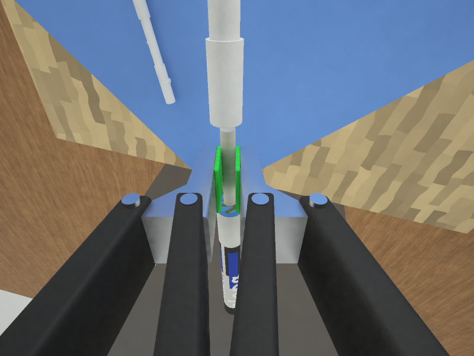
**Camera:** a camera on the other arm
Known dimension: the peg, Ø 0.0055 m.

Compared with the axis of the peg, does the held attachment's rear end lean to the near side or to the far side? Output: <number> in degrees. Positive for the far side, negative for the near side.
6
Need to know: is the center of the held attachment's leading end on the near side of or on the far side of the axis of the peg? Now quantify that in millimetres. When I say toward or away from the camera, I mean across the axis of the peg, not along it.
near side, 3.3 mm
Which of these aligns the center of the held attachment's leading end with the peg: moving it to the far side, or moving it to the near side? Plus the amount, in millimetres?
far side, 3.3 mm
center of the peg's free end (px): (227,128)
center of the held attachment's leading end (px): (226,122)
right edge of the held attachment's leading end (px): (242,121)
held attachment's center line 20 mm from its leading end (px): (224,56)
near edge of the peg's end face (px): (227,132)
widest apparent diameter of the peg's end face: 16 px
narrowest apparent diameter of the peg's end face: 8 px
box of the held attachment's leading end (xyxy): [210, 115, 242, 128]
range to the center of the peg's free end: 9.3 cm
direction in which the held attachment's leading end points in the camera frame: [-0.01, 0.82, 0.58]
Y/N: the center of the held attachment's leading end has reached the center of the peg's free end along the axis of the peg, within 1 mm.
no
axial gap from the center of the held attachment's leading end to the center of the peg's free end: 4.2 mm
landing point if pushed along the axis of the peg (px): (226,133)
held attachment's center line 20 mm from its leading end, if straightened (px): (223,57)
